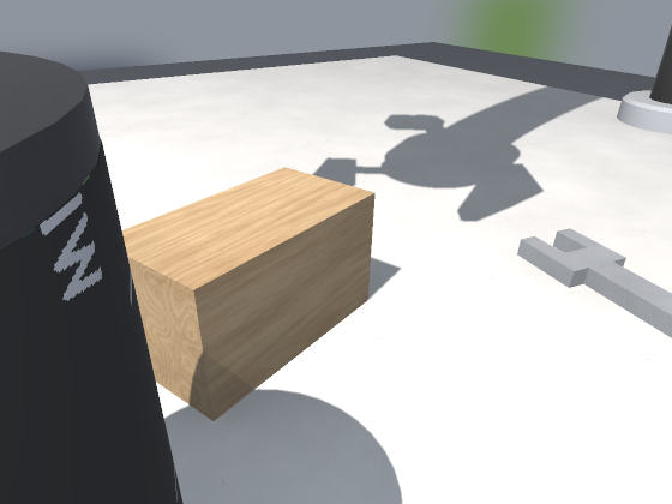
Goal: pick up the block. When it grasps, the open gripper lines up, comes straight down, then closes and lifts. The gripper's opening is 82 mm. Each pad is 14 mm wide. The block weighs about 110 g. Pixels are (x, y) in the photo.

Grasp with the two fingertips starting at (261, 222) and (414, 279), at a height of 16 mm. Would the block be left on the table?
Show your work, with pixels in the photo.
Way in: clear.
The fingers overlap it by 32 mm from their tips.
Width at the pads: 44 mm
Once gripped, the pads press on it head-on.
Weight: about 110 g
Center of mass: (254, 275), 42 mm horizontally from the middle of where it's gripped
The pads can hold that.
Answer: No
